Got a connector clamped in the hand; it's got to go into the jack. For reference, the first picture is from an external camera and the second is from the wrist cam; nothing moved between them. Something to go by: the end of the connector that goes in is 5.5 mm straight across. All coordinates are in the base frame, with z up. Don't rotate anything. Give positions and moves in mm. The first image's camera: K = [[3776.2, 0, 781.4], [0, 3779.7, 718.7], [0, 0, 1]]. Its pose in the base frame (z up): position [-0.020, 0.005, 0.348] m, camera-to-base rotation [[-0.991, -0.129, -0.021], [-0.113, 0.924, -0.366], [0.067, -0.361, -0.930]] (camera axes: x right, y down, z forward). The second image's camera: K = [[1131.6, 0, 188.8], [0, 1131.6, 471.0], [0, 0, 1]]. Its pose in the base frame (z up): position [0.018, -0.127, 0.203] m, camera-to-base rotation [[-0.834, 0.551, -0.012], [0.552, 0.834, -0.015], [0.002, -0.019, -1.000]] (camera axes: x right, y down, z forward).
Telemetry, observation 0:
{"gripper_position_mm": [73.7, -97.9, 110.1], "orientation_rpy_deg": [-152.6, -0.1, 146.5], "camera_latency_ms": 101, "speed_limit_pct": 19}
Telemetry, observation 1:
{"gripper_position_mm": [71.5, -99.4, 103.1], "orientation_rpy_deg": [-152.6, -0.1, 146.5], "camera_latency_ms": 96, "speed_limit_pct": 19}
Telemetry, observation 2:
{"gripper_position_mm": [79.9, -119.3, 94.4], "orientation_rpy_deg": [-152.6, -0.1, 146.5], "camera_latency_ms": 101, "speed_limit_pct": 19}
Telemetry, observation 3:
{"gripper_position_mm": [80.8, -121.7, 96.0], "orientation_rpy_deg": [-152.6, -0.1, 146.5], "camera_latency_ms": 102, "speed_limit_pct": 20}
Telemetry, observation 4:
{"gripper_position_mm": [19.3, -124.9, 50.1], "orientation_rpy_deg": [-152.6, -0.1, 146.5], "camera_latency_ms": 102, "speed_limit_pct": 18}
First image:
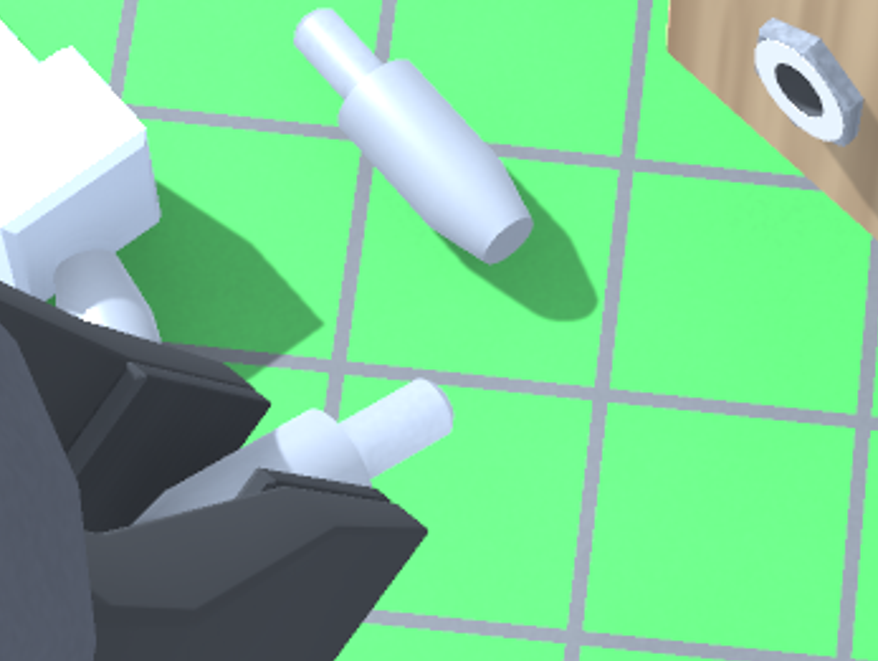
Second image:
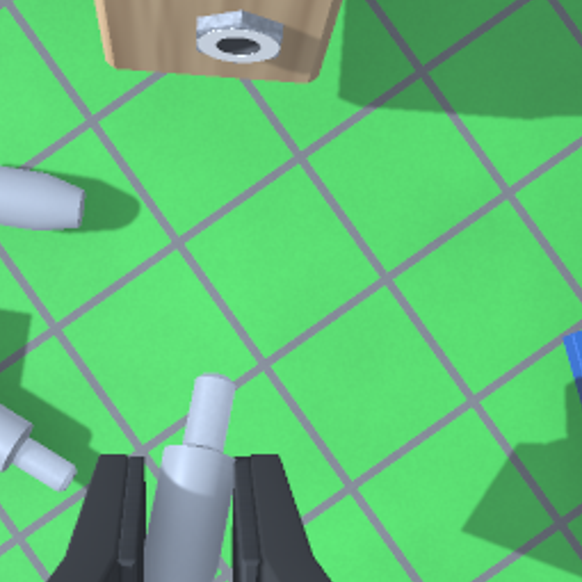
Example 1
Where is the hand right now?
[19.3, -124.9, 50.1]

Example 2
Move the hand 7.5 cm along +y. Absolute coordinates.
[19.3, -49.9, 50.1]

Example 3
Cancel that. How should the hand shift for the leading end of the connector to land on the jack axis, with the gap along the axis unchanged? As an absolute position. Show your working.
Now at [19.3, -124.9, 50.1]
Move by [0.4, -0.3, -0.9]
x: 19.3 + 0.4 = 19.7
y: -124.9 - 0.3 = -125.2
z: 50.1 - 0.9 = 49.2
So: [19.7, -125.2, 49.2]
